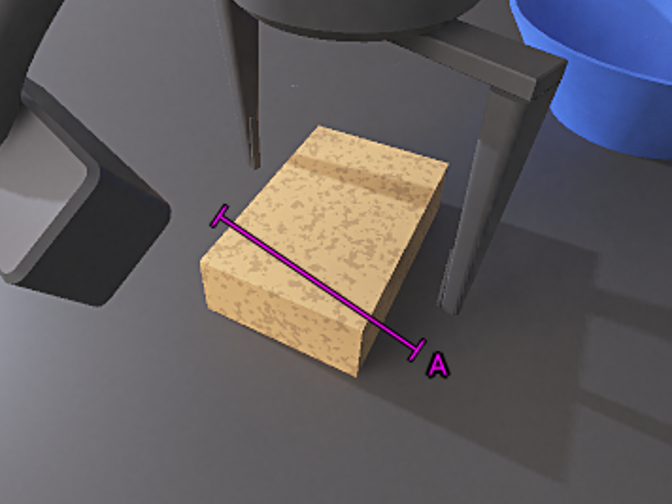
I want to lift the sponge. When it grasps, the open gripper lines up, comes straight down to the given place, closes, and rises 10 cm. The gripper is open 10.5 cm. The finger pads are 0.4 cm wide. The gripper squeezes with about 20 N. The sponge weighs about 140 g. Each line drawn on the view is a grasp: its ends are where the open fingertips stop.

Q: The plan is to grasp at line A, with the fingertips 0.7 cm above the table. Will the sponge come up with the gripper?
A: Yes
